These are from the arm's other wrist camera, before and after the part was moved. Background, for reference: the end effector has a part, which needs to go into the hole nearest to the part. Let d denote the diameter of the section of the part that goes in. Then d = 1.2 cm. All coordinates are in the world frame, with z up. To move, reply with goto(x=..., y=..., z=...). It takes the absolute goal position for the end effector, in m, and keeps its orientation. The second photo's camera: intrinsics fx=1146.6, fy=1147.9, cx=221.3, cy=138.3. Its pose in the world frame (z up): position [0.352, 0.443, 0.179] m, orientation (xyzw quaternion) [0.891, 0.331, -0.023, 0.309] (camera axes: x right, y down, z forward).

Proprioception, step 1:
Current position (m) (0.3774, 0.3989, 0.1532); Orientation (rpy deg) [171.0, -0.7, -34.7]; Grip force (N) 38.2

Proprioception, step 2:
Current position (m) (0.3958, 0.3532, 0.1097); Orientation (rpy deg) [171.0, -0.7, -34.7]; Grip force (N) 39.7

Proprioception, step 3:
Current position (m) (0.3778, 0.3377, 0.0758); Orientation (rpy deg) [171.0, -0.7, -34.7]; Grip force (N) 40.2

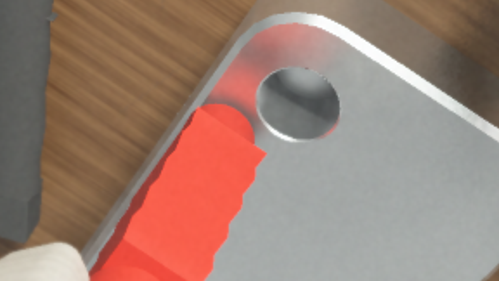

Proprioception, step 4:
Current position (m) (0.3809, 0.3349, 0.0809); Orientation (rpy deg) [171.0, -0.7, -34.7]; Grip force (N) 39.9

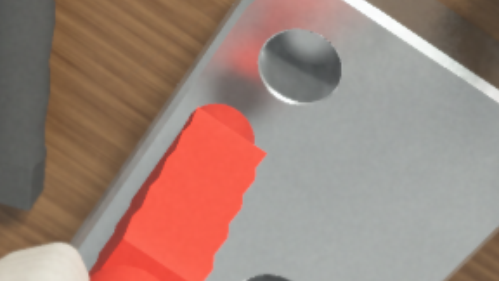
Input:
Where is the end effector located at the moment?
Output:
(0.3809, 0.3349, 0.0809)
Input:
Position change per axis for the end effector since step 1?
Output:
(0.0035, -0.0640, -0.0723)
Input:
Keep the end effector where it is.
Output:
goto(x=0.3809, y=0.3349, z=0.0809)
